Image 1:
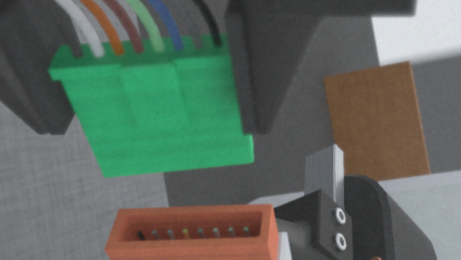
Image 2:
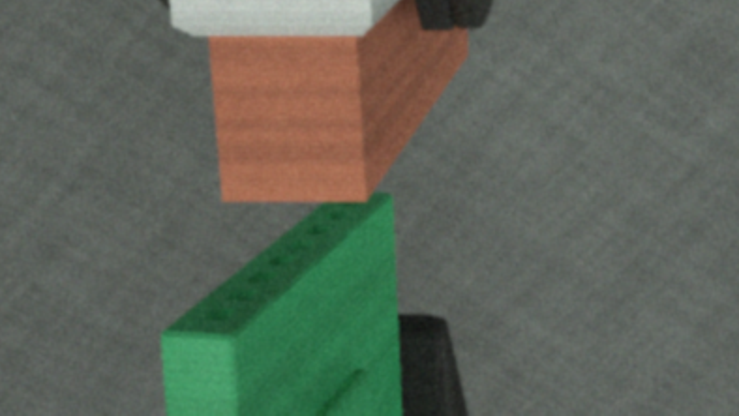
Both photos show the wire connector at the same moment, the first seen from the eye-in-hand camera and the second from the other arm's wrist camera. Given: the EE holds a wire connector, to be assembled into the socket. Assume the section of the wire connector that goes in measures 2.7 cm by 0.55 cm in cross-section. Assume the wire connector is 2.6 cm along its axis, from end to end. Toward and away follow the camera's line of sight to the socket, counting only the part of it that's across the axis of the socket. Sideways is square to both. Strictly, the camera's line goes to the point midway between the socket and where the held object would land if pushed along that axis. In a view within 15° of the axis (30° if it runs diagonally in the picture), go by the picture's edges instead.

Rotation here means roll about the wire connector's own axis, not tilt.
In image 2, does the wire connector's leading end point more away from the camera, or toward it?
toward
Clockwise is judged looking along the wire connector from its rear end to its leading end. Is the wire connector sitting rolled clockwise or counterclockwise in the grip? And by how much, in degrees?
counterclockwise, 7.8°
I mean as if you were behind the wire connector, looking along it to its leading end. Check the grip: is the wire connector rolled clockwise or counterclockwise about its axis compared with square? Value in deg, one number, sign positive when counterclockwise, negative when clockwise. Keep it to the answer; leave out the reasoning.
7.8
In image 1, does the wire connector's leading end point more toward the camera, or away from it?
away
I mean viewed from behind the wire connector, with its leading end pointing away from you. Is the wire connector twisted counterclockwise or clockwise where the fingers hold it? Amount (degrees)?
counterclockwise, 7.8°
